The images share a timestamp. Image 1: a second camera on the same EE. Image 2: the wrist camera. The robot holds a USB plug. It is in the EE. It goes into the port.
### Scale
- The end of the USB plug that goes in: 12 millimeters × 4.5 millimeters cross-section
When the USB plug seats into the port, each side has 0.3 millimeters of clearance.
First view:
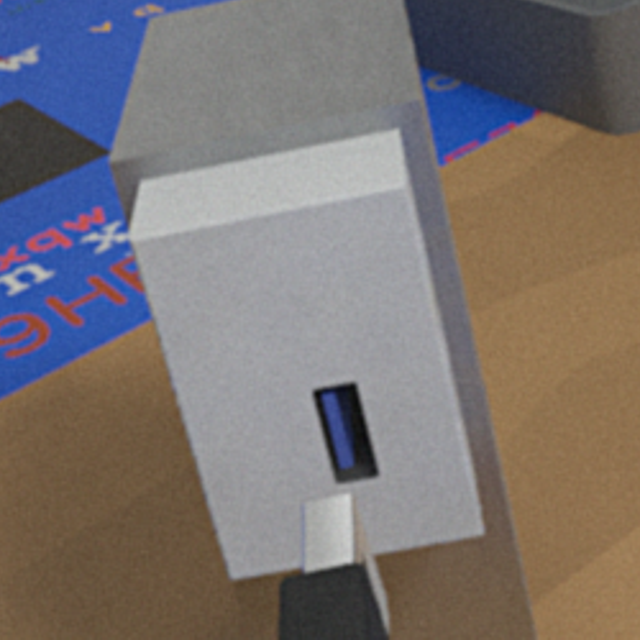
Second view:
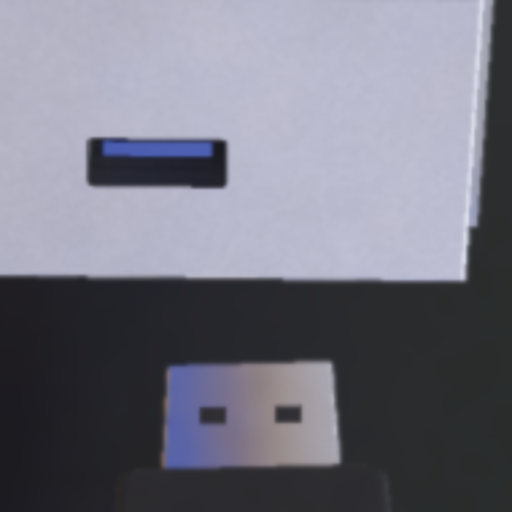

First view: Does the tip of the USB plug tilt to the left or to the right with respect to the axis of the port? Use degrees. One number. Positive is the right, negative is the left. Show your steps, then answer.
Tip at (345, 551)
10 mm back along its center line: (348, 633)
If it were straight, that would be at (348, 633)
The difference has a component of 0.0 px to the right
At about 12.26 px/mm, that's 0.0 / 12.26 = 0.0 mm
Its tail end leans asin(0.0 / 10) = 0° that way
=> 0

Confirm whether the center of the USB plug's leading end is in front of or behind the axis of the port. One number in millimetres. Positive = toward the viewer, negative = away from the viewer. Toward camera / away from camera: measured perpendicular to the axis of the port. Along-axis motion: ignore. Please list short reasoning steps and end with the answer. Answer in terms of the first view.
The first view: tip at (345, 551), port at (346, 433)
The second view: tip at (250, 387), port at (157, 163)
Let g be the gap along the axis, d the offset away from the first view's camera, and s the offset to the right in the first view
s ≈ -0.5 mm
In the first view it looks 9.9 mm out along the axis: 0.58 g + 0.82 d = 9.9
In the second view it looks 8.0 mm across the axis (right is positive): -0.99 d - 0.12 s = 8.0
Solving: g = 28.4 mm, d = -8.0 mm
=> +8.0

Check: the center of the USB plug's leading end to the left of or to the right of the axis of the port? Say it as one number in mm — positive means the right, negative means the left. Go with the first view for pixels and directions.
-0.5
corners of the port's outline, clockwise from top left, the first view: (310, 389), (356, 380), (380, 477), (335, 485)
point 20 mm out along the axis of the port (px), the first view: (351, 560)
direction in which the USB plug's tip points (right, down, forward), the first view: [0.01, -0.34, 0.94]
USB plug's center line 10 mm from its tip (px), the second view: (252, 484)
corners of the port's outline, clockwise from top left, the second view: (85, 137), (228, 139), (227, 188), (86, 186)
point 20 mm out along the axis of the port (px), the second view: (147, 303)
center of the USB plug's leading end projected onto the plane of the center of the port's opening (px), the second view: (247, 173)
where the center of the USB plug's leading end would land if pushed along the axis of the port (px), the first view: (338, 370)
